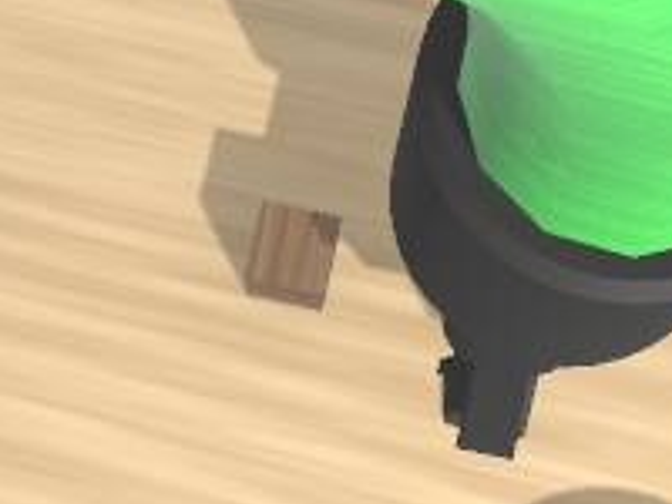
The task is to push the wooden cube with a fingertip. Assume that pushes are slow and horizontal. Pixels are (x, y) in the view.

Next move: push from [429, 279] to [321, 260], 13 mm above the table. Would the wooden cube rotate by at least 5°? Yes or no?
No

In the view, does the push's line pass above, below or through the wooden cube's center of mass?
Through it

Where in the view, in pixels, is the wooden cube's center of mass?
[292, 256]
